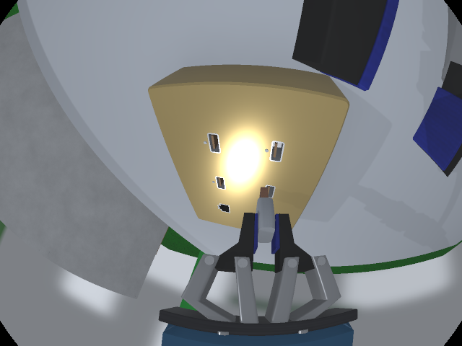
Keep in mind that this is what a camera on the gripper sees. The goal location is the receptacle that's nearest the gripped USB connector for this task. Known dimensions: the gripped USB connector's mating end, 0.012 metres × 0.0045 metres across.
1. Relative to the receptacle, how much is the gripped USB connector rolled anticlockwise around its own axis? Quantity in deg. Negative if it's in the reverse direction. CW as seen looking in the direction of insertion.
0
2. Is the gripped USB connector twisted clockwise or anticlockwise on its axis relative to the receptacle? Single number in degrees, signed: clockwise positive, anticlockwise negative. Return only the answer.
0
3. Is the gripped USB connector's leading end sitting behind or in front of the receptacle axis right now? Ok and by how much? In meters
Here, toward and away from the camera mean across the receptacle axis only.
In front, 0.0007 m
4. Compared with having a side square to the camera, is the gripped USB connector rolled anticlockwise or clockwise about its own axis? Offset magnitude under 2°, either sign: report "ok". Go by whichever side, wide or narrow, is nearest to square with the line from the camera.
Clockwise
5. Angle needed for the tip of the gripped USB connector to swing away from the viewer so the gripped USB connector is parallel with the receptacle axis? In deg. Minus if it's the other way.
-13
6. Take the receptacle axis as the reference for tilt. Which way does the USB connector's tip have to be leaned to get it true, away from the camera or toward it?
Toward
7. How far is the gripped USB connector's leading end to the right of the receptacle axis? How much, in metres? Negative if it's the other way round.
-0.0040
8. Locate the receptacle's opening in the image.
(269, 191)
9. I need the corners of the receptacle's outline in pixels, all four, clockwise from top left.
(266, 185), (274, 186), (271, 197), (264, 196)
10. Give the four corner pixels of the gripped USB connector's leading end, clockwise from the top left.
(260, 186), (267, 187), (265, 200), (258, 200)
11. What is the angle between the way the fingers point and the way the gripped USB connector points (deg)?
16°
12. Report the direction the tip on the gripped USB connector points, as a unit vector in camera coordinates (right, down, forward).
[0.09, -0.58, 0.81]
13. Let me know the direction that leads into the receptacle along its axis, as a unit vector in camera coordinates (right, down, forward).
[0.26, -0.73, 0.63]
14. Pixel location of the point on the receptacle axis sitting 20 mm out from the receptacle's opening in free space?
(265, 217)
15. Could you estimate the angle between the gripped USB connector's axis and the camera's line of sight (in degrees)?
42°
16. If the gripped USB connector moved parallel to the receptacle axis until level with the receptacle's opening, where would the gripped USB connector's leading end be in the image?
(263, 190)
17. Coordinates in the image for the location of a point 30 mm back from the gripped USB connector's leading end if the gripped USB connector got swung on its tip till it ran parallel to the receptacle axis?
(254, 235)
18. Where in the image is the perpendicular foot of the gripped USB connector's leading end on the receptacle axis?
(268, 195)
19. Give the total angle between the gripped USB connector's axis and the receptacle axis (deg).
17°
